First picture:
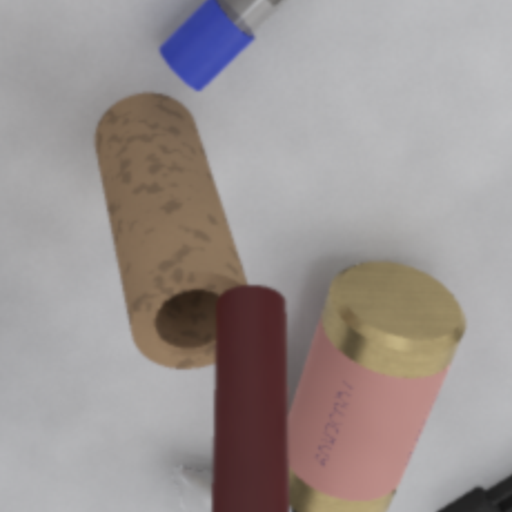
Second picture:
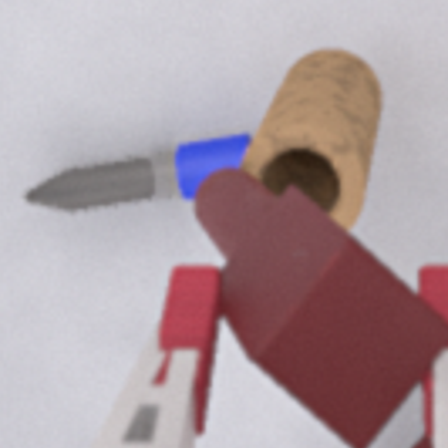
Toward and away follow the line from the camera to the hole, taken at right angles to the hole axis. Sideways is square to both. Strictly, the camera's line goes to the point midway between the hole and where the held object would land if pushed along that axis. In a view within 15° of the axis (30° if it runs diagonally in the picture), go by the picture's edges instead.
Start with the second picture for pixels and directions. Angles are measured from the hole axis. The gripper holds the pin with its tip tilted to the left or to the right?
The tip is tilted to the left.

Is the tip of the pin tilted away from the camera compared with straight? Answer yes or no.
yes

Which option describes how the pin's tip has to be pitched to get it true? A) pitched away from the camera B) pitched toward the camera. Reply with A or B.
B

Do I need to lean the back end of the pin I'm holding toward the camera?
No.

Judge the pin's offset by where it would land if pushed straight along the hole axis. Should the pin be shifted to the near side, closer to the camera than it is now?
Yes

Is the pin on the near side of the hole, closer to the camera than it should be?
No

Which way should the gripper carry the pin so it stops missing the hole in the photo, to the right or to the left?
It should carry it to the right.

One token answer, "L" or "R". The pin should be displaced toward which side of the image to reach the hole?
R
